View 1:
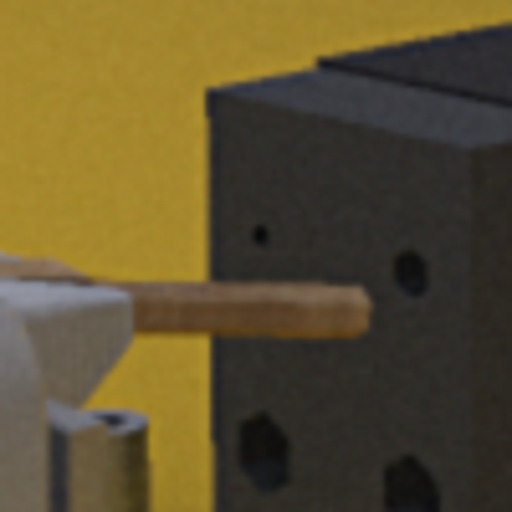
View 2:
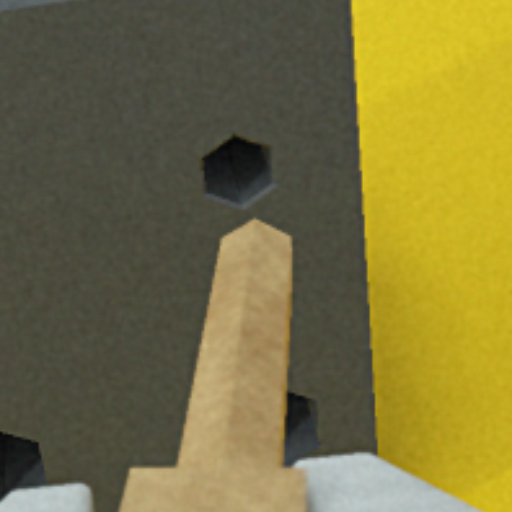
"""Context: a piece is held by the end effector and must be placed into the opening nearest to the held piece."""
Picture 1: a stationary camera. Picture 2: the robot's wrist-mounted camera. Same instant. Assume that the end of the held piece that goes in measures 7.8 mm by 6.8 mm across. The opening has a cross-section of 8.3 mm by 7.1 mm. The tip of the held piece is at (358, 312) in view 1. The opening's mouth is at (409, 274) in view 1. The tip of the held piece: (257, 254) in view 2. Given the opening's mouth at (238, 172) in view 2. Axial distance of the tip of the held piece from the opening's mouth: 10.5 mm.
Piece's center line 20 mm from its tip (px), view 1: (242, 309)
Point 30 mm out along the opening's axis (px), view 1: (257, 311)
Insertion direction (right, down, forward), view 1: [0.63, -0.17, 0.76]
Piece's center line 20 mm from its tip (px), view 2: (246, 343)
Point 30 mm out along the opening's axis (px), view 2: (285, 333)
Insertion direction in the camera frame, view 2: [-0.06, -0.49, 0.87]
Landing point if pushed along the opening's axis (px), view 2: (243, 203)
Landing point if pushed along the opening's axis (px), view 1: (410, 299)
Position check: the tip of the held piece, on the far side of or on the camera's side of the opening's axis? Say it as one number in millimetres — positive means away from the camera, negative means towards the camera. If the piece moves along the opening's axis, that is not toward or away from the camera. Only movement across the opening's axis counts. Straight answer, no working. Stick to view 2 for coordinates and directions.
3.8
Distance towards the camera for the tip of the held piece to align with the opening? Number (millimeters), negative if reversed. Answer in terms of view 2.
3.8
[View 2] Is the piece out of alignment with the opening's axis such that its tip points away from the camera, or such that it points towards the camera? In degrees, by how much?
11° away
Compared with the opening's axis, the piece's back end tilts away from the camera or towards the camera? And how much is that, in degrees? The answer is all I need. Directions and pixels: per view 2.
11° towards
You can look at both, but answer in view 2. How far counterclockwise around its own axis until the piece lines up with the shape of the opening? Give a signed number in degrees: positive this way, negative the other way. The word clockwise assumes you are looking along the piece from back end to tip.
3
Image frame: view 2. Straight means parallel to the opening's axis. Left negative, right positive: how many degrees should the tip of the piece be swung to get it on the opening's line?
-8°
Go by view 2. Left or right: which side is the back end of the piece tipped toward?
Left
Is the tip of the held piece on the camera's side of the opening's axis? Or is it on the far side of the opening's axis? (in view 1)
Far side
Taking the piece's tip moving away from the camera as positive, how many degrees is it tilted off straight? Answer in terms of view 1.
-6°
